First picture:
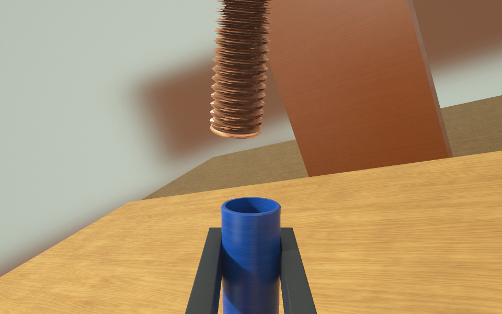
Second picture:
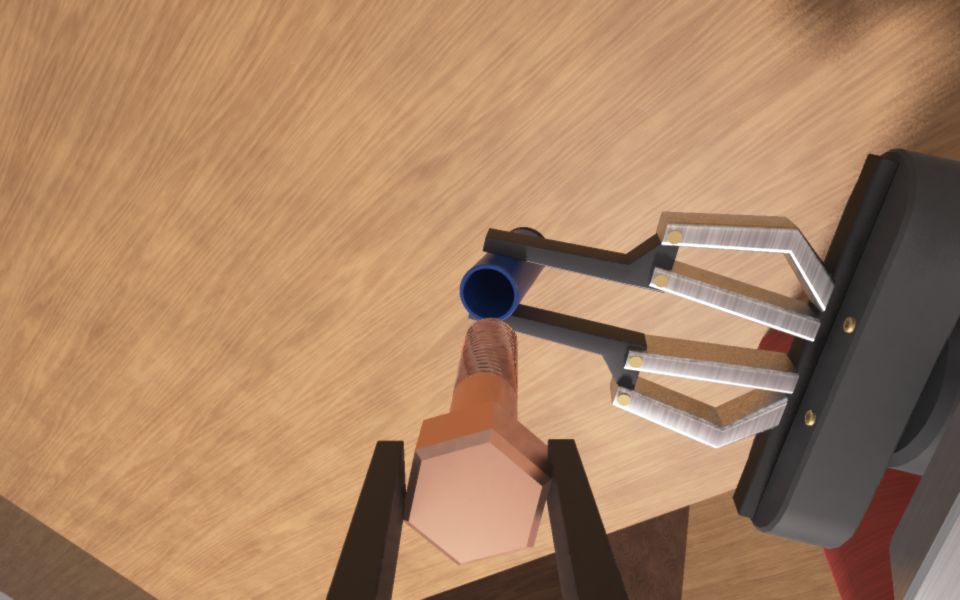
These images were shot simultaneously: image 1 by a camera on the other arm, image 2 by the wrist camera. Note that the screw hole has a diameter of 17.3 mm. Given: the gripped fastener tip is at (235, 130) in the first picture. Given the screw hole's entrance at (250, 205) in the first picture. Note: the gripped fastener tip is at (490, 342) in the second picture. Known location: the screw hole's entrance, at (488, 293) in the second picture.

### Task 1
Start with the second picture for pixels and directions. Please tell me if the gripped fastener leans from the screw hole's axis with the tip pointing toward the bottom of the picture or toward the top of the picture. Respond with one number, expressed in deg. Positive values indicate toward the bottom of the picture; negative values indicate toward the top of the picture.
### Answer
+2
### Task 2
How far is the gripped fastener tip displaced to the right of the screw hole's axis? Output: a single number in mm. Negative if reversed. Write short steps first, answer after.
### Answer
Tip at (490, 342), screw hole at (488, 293)
Gap along the axis ≈ 26.0 mm
Pushed straight in, it lands at (510, 314)
Its miss has a component of 22.3 px right
Scale that way ≈ 3.0 px/mm
Offset = 22.3 / 3.0 = 7.4 mm
Answer: +7.4
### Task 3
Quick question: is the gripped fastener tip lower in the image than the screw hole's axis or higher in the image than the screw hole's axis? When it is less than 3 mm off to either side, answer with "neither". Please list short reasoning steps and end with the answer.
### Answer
Tip at (490, 342), screw hole at (488, 293)
Gap along the axis ≈ 26.0 mm
Pushed straight in, it lands at (510, 314)
Its miss has a component of 18.4 px toward the bottom of the picture
Scale that way ≈ 2.92 px/mm
Offset = 18.4 / 2.92 = 6.3 mm
Answer: Lower
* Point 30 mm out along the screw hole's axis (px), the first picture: (250, 115)
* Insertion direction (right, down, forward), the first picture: [0.00, 0.98, 0.18]
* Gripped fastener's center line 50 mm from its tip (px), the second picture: (483, 414)
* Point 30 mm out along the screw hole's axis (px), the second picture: (462, 324)
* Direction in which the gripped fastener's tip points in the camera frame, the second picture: [0.05, -0.27, 0.96]
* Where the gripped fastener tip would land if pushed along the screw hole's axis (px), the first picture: (236, 213)
